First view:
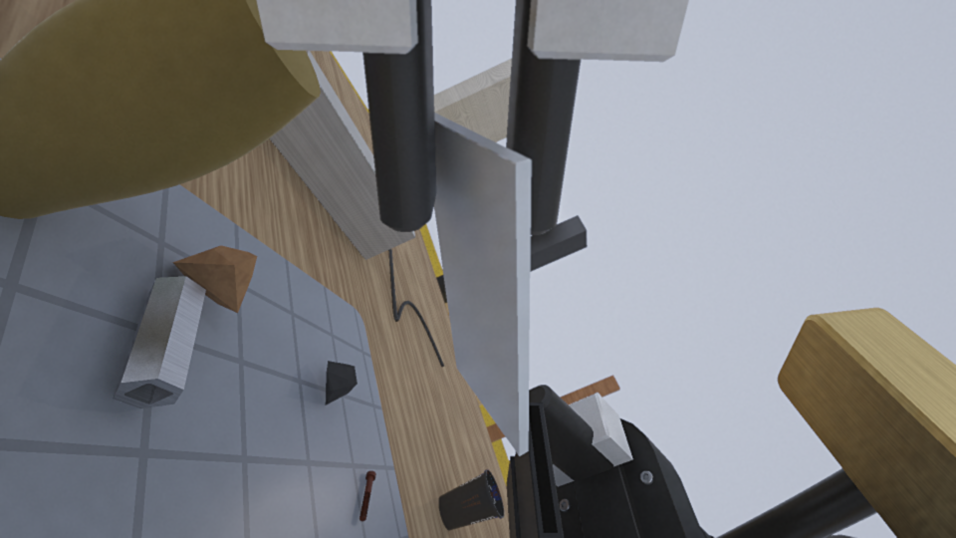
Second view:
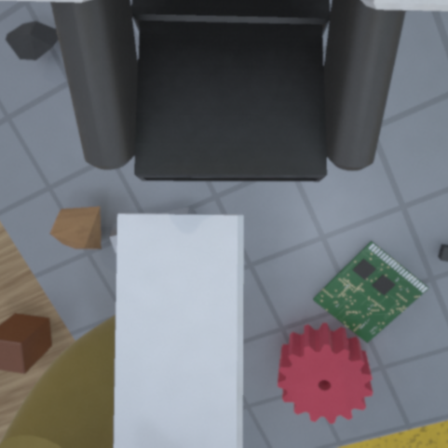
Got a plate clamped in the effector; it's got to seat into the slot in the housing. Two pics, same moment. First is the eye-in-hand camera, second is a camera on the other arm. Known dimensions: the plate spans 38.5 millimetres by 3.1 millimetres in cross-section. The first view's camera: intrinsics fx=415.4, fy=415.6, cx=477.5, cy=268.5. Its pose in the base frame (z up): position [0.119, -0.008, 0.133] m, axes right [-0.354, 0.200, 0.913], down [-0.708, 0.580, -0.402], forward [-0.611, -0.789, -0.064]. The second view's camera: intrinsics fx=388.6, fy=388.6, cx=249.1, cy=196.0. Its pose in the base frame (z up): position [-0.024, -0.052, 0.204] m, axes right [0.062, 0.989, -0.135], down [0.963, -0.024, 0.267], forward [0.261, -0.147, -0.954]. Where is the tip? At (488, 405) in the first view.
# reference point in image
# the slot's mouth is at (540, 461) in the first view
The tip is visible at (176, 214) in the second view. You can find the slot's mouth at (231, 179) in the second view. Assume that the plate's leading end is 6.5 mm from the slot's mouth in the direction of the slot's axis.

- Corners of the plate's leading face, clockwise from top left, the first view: (456, 368), (464, 364), (528, 451), (519, 456)
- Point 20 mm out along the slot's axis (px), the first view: (549, 421)
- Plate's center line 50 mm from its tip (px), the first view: (478, 281)
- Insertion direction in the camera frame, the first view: [-0.03, 0.81, 0.59]
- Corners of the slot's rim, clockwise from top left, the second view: (142, 177), (319, 178), (315, 181), (146, 180)
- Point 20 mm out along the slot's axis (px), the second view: (231, 268)
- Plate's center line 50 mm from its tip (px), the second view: (174, 408)
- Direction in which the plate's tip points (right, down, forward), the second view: [0.00, -1.00, 0.04]
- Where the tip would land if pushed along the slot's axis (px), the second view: (176, 189)
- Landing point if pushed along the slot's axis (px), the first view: (488, 418)
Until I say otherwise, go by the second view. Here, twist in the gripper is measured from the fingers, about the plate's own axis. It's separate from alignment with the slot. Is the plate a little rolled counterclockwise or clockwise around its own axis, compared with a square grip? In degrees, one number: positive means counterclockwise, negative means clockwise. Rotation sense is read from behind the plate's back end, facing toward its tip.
30
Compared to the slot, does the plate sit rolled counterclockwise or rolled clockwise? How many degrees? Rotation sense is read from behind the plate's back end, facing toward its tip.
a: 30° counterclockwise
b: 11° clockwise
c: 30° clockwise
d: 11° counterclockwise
a
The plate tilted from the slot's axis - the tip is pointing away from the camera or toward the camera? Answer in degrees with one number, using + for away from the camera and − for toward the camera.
-5
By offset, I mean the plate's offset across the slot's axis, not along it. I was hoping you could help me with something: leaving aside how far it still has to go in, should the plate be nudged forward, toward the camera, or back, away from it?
forward
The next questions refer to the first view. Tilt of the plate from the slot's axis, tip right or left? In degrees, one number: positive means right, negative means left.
5
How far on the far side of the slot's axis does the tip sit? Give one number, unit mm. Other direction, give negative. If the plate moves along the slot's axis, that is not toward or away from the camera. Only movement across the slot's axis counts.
11.1
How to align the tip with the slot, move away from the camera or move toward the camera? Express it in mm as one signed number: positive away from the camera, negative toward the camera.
-11.1
